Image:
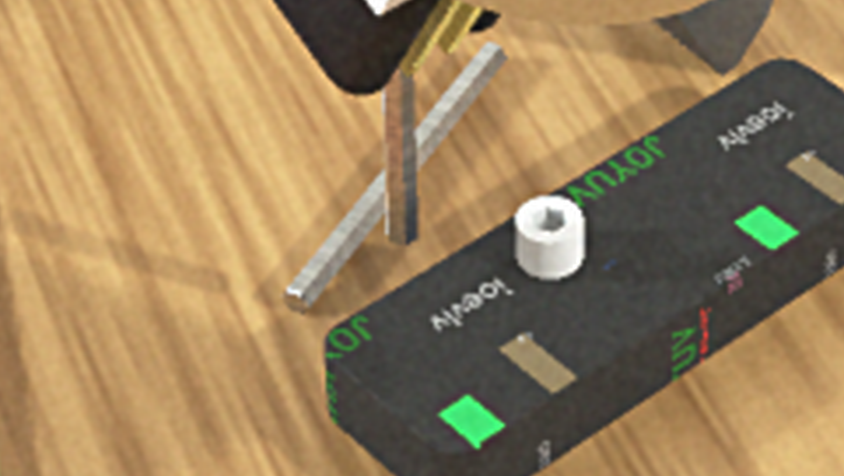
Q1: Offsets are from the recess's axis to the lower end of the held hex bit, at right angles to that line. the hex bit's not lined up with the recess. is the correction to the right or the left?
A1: to the right
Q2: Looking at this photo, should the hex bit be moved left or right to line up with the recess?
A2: It should be moved right.
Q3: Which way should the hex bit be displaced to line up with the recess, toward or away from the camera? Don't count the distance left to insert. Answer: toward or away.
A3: away
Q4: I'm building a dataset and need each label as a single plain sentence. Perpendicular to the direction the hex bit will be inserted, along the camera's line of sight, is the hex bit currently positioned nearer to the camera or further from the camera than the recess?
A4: It is positioned nearer to the camera.
